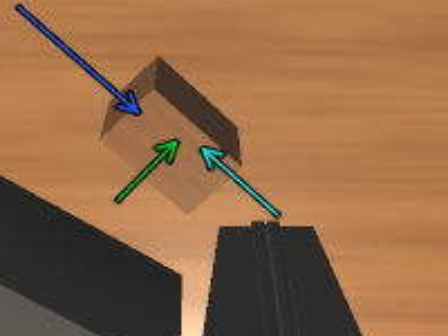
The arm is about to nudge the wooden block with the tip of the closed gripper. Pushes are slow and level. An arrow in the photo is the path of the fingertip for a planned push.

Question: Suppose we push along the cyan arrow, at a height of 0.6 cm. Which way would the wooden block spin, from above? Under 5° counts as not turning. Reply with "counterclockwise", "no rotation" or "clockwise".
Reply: no rotation
